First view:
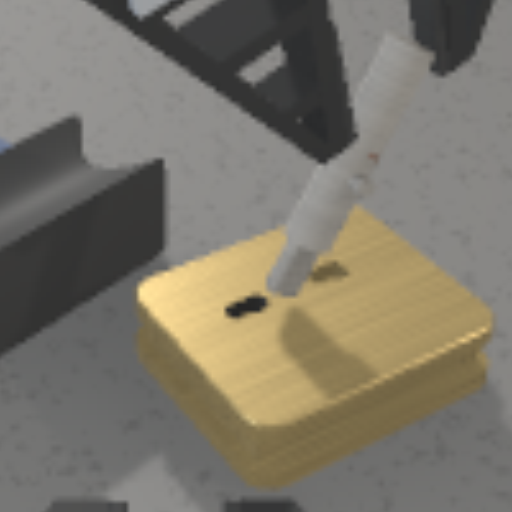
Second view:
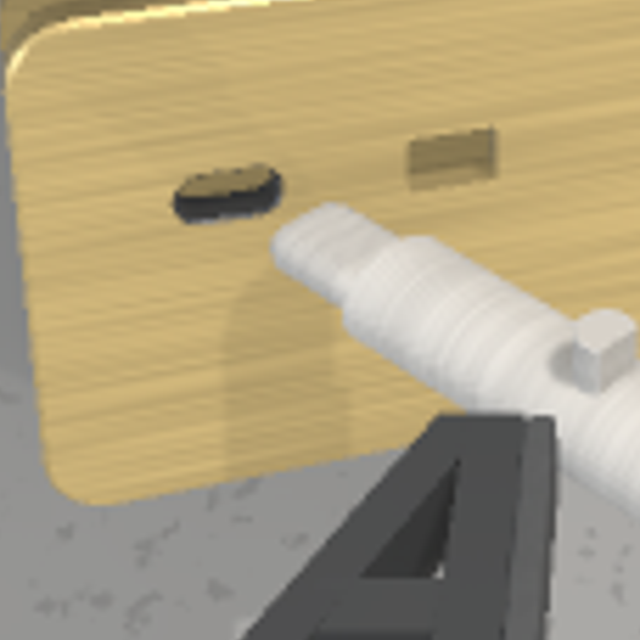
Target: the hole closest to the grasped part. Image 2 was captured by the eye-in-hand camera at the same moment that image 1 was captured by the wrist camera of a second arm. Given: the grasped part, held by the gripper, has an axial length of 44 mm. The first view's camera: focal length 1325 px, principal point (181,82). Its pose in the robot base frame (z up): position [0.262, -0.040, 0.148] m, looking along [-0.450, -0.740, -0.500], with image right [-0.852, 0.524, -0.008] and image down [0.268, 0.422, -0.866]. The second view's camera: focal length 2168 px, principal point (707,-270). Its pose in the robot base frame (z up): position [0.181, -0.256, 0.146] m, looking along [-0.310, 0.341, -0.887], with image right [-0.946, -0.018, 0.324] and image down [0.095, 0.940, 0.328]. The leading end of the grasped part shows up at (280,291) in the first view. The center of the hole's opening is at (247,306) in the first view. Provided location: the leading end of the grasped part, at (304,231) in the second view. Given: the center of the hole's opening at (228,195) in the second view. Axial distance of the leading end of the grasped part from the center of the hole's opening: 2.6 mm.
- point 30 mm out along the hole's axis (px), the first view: (250,146)
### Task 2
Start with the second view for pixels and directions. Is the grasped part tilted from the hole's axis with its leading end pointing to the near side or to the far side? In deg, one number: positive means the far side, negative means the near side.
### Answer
-7.2
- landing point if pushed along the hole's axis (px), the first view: (279,304)
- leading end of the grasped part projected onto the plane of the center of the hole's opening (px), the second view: (298,211)
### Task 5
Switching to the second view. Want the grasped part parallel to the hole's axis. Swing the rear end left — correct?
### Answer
yes
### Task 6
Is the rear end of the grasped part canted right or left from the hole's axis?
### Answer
right
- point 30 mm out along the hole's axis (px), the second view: (296,469)
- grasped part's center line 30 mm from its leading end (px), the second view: (622,428)
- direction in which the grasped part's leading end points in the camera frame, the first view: [-0.43, 0.87, 0.22]
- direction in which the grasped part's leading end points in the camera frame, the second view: [-0.75, -0.26, 0.60]
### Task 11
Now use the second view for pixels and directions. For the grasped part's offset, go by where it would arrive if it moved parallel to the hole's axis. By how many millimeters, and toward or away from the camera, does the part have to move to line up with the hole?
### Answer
2.9 mm toward the camera.
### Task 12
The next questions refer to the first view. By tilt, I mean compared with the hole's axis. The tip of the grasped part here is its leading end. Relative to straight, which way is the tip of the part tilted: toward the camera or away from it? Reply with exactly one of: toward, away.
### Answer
toward
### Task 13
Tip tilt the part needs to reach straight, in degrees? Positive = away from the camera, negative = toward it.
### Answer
+17.6°
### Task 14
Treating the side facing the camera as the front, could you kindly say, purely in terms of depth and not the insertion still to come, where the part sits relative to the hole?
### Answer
Behind it
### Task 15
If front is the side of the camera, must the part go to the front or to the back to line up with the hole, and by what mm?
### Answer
To the front, 1.0 mm.
